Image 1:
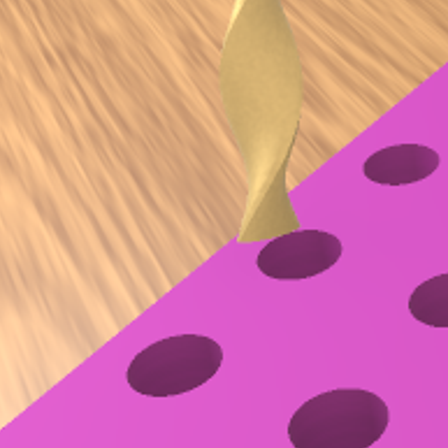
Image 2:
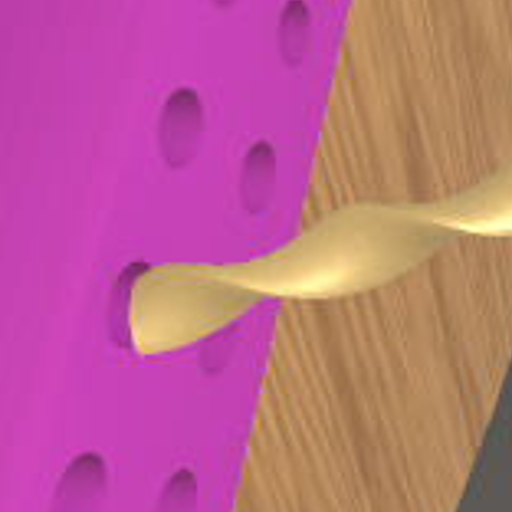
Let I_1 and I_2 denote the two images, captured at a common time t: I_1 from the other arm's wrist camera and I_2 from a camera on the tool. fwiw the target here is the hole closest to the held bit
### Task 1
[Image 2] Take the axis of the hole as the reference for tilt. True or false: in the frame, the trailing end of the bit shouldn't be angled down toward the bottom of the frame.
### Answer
False

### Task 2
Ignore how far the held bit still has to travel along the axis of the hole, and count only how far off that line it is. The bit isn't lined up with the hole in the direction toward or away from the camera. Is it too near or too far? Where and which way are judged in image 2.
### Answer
Too near

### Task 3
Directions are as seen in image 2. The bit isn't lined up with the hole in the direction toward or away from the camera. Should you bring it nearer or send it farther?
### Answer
Farther

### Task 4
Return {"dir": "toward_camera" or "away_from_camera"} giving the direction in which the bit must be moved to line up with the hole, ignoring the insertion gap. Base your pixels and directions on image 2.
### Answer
{"dir": "away_from_camera"}

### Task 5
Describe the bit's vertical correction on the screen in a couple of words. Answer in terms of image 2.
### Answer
Move it up
